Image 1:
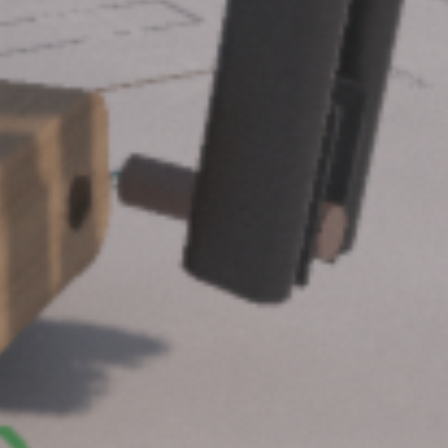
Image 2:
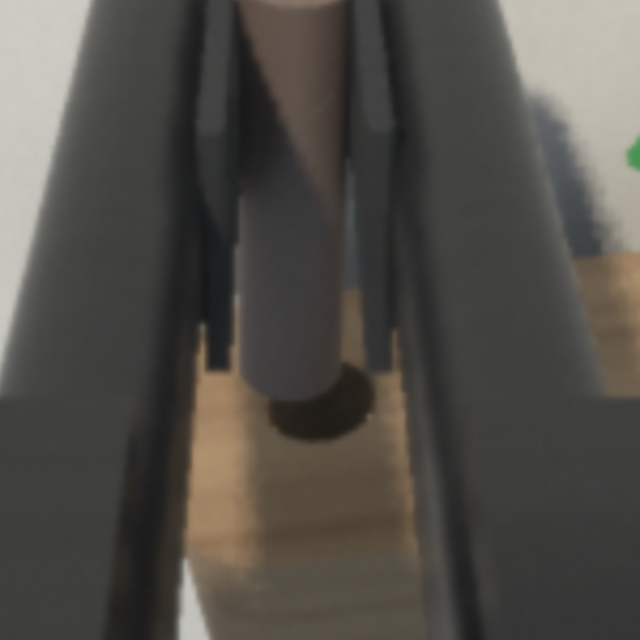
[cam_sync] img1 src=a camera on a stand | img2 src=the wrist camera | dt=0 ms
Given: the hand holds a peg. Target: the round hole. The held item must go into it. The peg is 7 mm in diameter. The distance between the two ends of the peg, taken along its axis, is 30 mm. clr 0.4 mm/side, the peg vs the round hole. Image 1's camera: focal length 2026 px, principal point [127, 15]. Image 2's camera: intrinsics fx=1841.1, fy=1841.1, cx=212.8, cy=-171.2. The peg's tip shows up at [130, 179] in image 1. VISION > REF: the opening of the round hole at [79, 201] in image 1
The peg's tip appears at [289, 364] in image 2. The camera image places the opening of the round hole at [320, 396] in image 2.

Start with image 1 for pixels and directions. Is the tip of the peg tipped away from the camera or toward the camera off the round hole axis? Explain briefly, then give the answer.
If it were straight, the peg would be seen about 69° from end-on
It's seen about 60° from end-on
Its back end leans 69 - 60 = 9° toward the camera, so its tip points away from the camera
Answer: away
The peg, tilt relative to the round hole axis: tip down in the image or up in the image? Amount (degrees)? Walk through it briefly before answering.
Tip at [130, 179]
30 mm back along its center line: [331, 233]
If it were straight, that would be at [348, 208]
The difference has a component of 26.4 px down in the image
At about 8.03 px/mm, that's 26.4 / 8.03 = 3.3 mm
Its back end leans asin(3.3 / 30) = 6° that way, so its tip points up in the image
Answer: up, 6°
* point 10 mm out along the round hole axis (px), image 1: [148, 211]
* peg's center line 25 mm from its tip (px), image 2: [295, 48]
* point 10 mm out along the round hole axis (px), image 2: [296, 290]
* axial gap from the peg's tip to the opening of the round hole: 7.0 mm
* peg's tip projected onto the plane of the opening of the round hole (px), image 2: [306, 438]
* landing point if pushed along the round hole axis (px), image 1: [82, 172]
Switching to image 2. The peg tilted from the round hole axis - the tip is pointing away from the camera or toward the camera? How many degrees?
toward, 1°
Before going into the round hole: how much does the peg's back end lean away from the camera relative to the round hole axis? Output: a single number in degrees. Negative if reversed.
+1
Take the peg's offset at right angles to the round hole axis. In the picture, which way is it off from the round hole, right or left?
left
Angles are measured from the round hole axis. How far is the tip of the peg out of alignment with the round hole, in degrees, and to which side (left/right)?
11 degrees, left
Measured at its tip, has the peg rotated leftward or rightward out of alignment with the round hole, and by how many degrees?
Leftward, 11°
